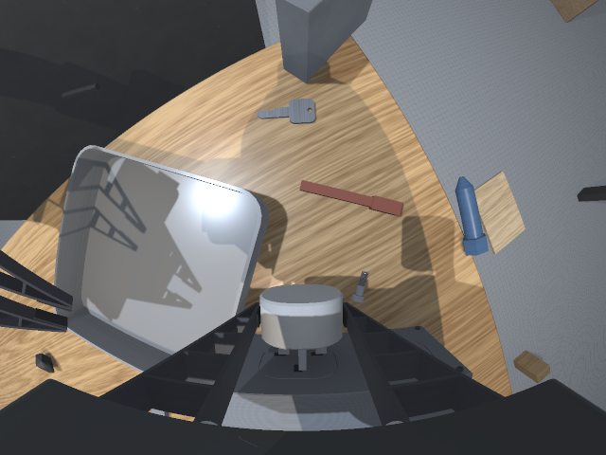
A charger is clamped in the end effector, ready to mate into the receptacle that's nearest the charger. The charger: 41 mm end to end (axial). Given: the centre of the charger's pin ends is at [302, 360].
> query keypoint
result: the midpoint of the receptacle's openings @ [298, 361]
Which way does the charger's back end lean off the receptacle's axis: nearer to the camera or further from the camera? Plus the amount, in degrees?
0°

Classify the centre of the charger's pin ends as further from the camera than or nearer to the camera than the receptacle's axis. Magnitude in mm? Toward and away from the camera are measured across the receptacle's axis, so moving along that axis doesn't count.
further, 0.6 mm

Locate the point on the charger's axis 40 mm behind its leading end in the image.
[301, 294]

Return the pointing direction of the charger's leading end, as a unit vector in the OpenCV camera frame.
[0.02, 1.00, -0.01]

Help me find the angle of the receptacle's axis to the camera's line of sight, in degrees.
61°

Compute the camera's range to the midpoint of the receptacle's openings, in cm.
16.9 cm

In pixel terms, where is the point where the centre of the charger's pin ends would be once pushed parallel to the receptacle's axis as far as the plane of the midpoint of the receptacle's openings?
[302, 361]
